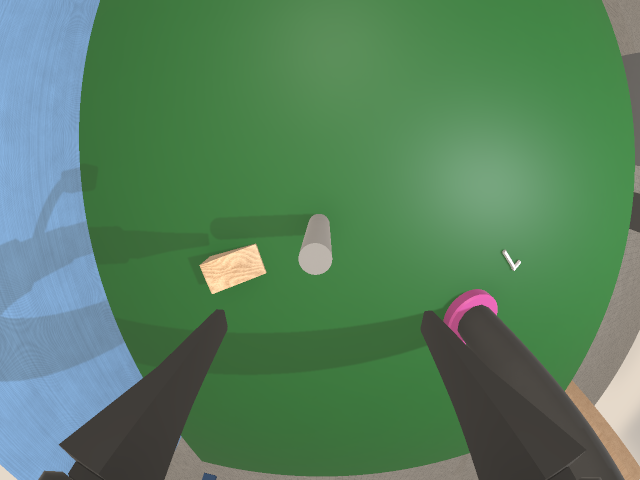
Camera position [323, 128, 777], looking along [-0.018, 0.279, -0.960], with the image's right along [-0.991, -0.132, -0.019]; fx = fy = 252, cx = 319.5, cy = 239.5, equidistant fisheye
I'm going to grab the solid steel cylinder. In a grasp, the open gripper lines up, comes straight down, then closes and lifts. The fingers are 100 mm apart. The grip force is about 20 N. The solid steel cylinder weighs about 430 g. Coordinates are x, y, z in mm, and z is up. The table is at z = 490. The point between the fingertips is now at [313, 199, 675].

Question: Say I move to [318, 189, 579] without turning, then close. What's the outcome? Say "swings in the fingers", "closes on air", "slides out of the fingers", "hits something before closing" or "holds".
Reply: holds

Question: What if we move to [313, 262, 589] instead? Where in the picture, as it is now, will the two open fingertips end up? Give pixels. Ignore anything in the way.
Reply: [260, 322] and [369, 324]

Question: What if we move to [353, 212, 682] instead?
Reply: [159, 328] and [341, 343]

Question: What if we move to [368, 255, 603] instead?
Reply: [199, 313] and [309, 321]

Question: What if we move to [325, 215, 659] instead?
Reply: [217, 322] and [385, 326]

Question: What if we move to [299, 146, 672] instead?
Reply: [258, 218] and [473, 221]

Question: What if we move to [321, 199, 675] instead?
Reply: [212, 315] and [408, 319]

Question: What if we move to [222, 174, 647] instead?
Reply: [398, 275] and [523, 269]

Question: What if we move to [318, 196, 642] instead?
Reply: [236, 284] and [397, 286]
